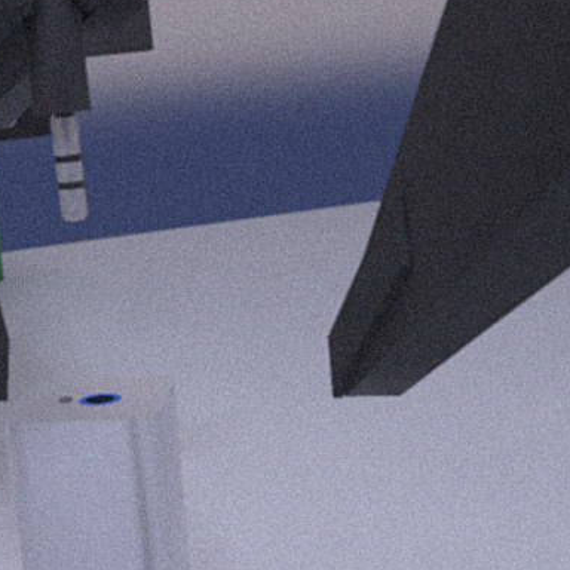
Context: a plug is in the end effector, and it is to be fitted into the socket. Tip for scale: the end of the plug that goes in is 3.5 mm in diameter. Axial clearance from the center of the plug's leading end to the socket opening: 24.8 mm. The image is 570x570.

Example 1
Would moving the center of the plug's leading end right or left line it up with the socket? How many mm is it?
0.8 mm right

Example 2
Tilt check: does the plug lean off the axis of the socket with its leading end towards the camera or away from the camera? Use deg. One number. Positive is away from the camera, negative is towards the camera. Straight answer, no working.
0.2

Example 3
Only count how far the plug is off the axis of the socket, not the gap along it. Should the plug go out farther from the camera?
No

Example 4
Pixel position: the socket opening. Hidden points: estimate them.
[100, 399]

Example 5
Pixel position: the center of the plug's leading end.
[75, 219]

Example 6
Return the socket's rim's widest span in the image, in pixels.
31

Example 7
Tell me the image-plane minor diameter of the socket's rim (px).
8

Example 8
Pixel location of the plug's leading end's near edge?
[75, 220]

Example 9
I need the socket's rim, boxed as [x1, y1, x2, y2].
[84, 395, 115, 404]

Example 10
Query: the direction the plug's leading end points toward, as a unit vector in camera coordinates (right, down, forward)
[0.11, 0.95, 0.28]

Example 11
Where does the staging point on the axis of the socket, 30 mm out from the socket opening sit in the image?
[77, 181]

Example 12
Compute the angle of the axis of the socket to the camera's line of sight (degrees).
74.6

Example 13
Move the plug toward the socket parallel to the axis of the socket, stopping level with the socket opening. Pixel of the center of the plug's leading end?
[93, 395]

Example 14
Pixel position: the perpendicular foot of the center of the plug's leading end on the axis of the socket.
[81, 221]
